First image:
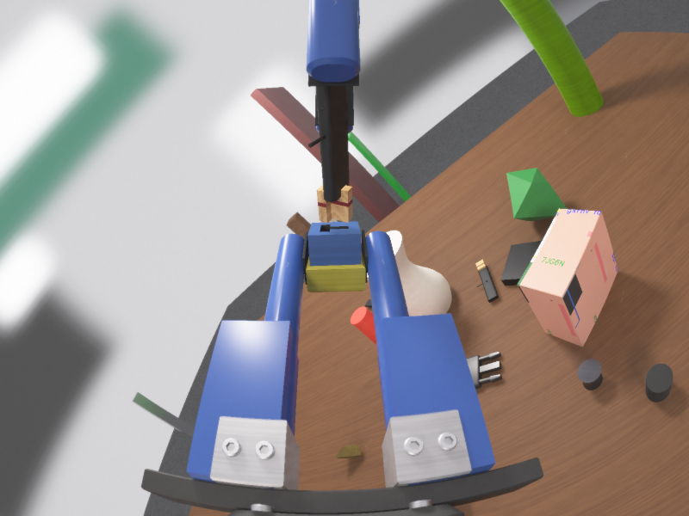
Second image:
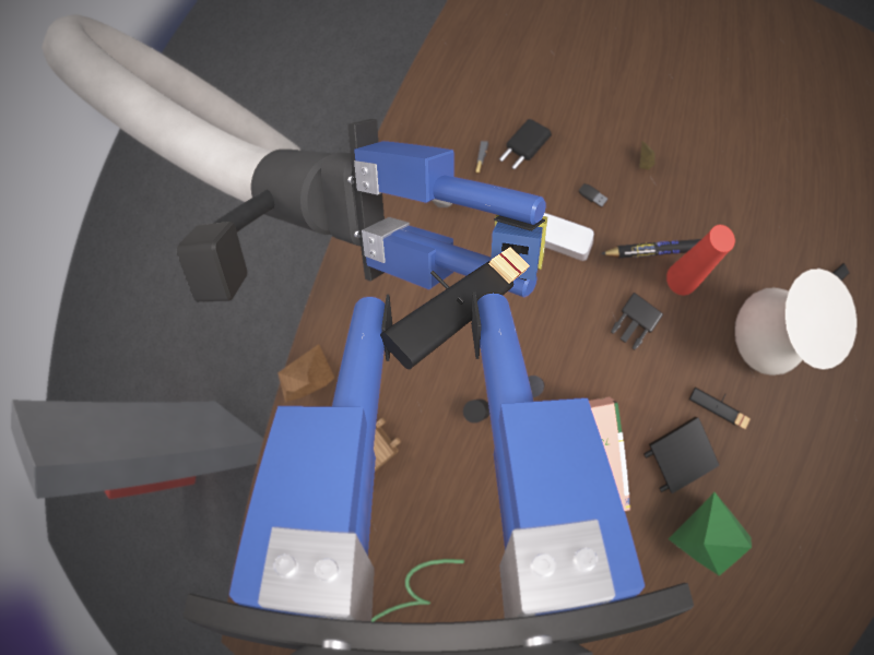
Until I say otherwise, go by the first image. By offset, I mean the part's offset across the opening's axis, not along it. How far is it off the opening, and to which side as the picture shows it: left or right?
1.6 mm to the right

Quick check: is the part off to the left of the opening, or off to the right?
It's off to the right.

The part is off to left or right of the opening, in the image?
Right

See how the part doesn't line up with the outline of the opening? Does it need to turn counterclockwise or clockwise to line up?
counterclockwise

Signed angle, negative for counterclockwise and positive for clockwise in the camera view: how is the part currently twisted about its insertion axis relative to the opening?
28.3°

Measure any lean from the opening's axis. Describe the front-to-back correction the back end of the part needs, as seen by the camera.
Leaning away from the camera
